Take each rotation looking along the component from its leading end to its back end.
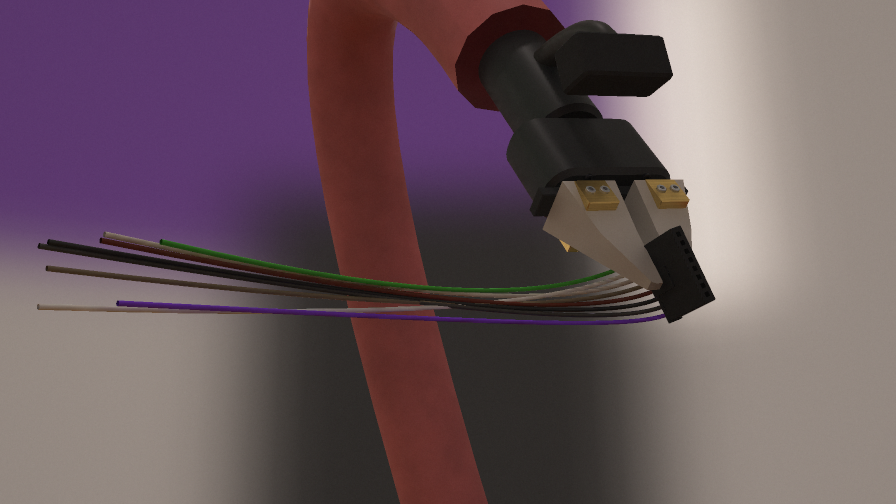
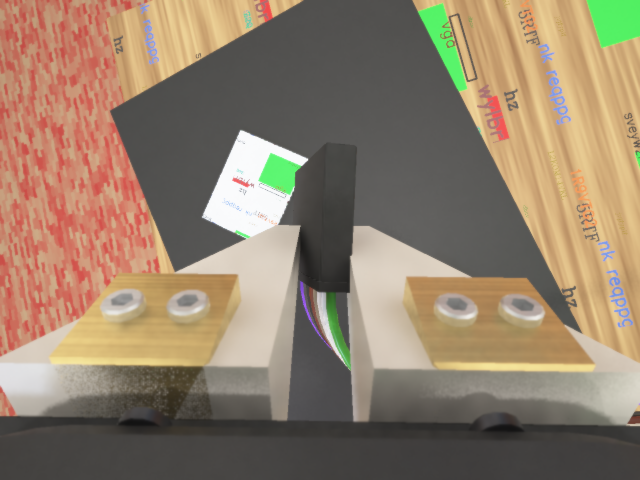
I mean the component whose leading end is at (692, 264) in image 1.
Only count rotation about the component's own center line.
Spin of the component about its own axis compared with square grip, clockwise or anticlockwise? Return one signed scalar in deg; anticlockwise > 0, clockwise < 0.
+13.7

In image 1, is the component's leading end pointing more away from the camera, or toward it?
Toward

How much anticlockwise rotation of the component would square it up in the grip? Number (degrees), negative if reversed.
-13.7
